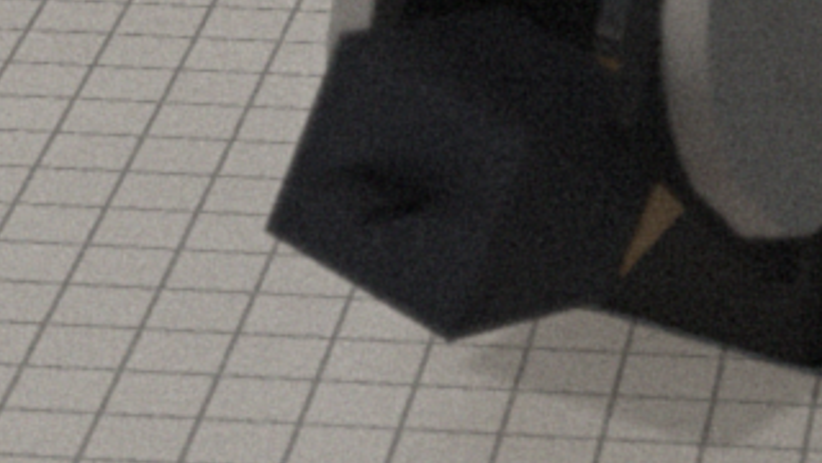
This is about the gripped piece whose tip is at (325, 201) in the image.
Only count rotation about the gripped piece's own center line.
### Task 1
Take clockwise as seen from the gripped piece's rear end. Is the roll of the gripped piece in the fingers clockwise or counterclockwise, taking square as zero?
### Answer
Counterclockwise
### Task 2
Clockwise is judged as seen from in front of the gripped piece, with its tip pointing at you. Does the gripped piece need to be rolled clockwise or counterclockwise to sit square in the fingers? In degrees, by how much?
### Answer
30° counterclockwise
